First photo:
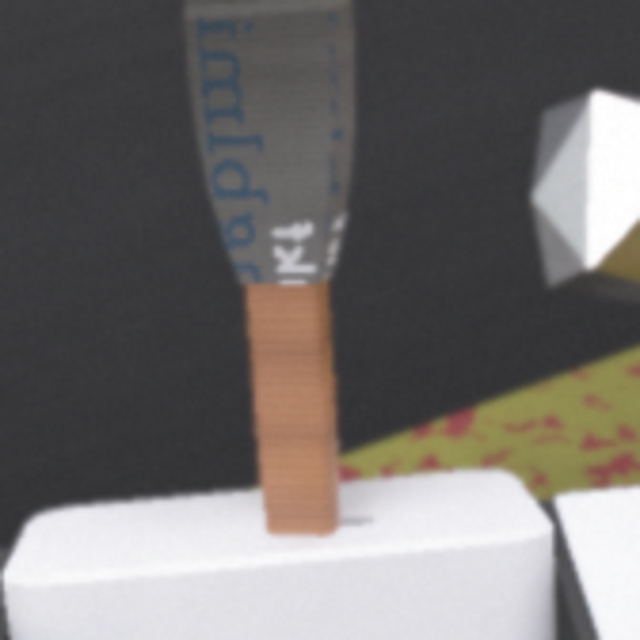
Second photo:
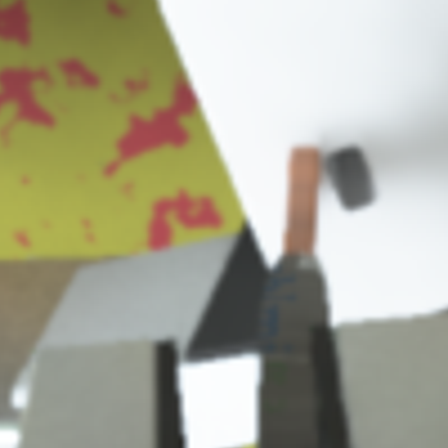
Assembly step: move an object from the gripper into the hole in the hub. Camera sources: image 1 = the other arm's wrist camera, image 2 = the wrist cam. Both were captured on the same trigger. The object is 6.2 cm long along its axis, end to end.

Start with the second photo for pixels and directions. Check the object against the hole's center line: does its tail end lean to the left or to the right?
Left

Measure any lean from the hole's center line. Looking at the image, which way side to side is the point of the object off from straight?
Right

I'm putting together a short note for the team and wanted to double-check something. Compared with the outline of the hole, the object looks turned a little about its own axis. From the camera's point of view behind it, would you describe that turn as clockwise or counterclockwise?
Clockwise

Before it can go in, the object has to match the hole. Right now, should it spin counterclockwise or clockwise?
counterclockwise

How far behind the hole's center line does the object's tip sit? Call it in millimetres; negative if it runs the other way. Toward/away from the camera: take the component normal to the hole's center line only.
-1.4

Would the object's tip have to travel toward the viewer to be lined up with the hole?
No

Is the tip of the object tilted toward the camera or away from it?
toward

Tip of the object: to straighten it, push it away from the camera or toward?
Away
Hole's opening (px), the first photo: [333, 523]
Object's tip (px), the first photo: [303, 530]
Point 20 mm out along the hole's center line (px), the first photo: [307, 192]
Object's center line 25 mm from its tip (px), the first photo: [274, 103]
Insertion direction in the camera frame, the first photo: [0.10, 0.95, 0.29]
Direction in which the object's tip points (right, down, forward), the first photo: [0.09, 0.92, 0.39]
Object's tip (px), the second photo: [303, 172]
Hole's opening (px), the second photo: [351, 179]
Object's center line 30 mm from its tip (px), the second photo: [291, 412]
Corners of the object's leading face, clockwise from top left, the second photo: [288, 143], [320, 144], [318, 200], [286, 199]
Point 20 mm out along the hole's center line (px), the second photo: [377, 318]
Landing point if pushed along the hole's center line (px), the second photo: [303, 170]
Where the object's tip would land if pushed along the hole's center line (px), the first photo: [303, 535]
